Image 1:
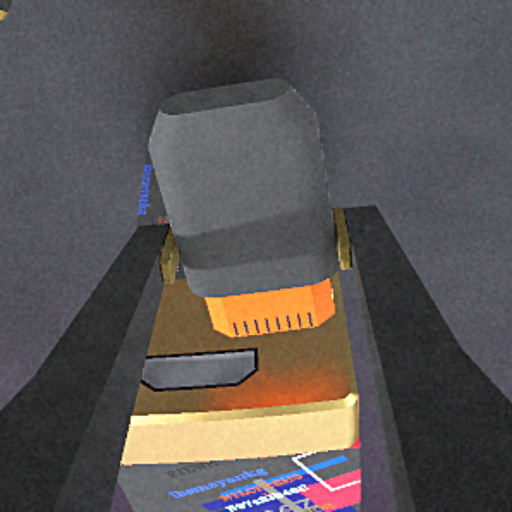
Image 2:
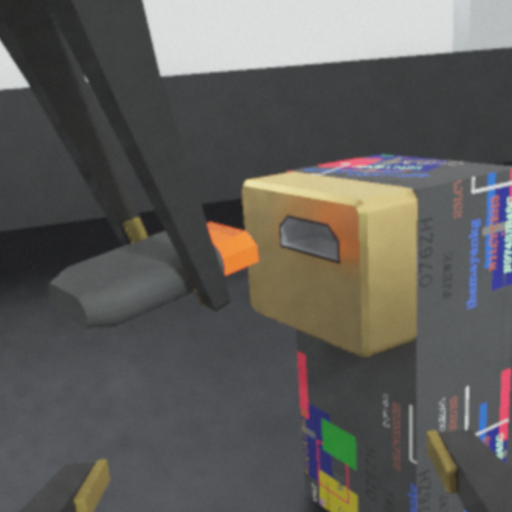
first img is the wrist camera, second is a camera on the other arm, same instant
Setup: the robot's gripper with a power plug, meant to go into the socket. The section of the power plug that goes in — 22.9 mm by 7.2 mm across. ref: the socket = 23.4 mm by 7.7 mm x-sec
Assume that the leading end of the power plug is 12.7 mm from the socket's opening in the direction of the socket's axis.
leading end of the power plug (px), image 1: (274, 319)
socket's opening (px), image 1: (196, 370)
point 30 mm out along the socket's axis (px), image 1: (169, 268)
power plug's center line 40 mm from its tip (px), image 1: (233, 137)
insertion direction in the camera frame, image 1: [0.12, 0.85, 0.51]
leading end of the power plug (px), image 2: (230, 239)
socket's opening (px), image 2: (307, 237)
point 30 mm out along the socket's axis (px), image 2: (204, 261)
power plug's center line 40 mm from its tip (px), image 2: (95, 293)
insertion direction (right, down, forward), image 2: [0.84, -0.24, 0.49]
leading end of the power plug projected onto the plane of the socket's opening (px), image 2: (270, 230)
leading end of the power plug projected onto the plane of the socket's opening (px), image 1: (280, 359)
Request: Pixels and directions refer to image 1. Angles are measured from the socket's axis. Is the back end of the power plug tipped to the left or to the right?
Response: left
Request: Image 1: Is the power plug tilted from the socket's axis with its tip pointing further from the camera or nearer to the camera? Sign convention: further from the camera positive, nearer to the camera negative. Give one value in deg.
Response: -8
